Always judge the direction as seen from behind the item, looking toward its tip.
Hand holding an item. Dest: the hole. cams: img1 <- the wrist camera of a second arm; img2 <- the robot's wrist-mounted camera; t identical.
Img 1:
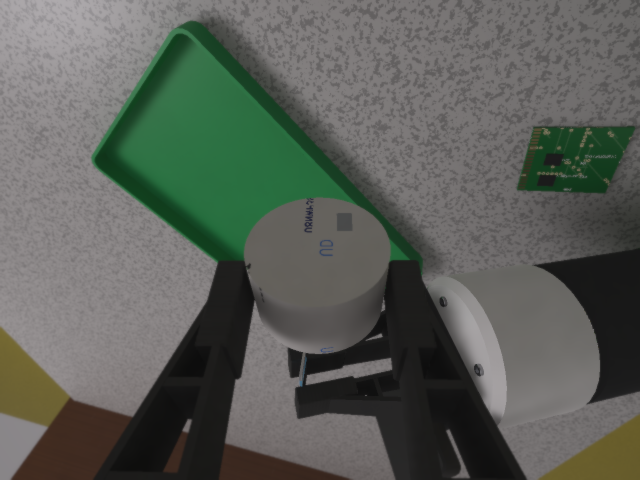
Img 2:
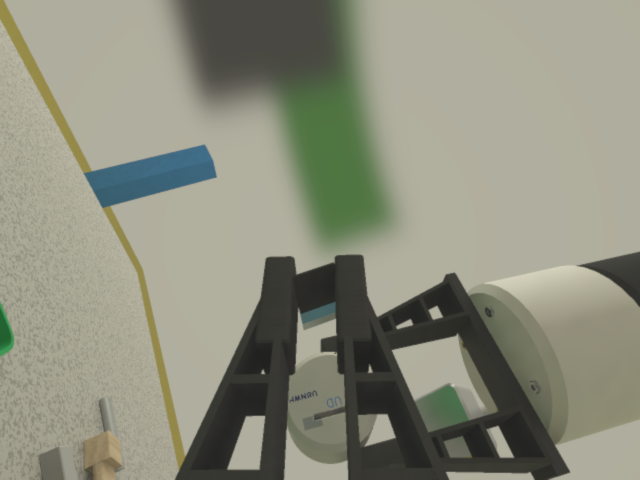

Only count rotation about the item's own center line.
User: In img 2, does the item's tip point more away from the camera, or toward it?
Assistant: away

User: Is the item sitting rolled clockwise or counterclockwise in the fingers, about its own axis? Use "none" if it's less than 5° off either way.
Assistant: counterclockwise
